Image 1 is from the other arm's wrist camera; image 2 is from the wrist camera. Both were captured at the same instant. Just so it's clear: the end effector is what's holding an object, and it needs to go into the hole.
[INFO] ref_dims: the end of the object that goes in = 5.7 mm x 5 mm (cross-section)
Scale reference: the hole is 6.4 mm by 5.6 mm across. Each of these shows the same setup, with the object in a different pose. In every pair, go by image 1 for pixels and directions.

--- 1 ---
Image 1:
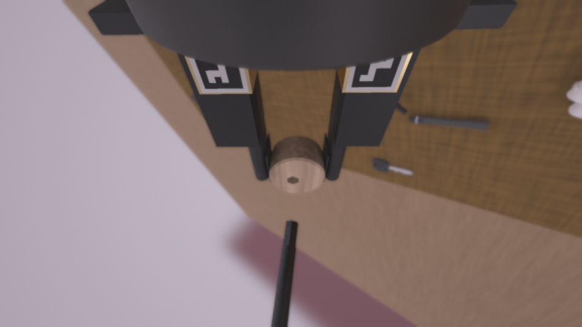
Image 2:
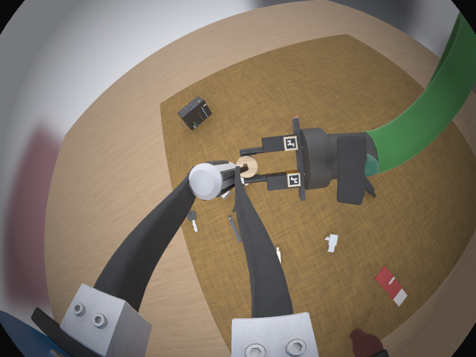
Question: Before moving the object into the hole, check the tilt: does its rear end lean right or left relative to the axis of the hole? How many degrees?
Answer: 6° left

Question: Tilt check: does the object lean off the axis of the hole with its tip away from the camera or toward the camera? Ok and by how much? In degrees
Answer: 12° toward

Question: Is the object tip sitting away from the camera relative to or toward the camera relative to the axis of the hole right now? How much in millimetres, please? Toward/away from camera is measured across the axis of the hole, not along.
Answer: 1.4 mm toward

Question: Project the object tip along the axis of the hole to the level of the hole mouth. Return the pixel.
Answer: x=293, y=178

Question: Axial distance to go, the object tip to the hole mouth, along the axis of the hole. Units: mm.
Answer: 23.5 mm

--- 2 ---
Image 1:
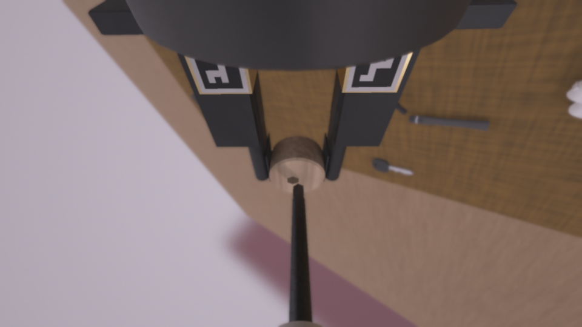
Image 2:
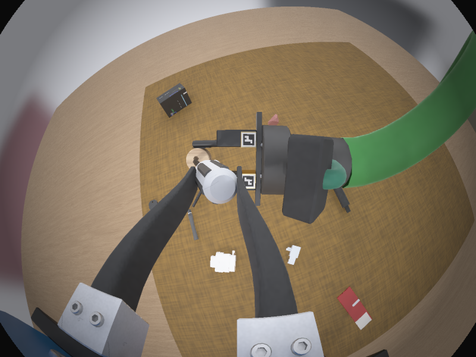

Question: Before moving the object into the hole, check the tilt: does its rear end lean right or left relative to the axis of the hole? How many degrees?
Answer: 0°

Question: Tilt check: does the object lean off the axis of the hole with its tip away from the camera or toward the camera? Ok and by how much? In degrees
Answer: 22° away

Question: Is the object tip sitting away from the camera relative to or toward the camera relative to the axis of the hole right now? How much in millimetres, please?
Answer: 0.1 mm toward

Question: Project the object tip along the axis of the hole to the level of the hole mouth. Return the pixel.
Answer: x=298, y=180

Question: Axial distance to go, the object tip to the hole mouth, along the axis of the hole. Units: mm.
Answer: 4.9 mm
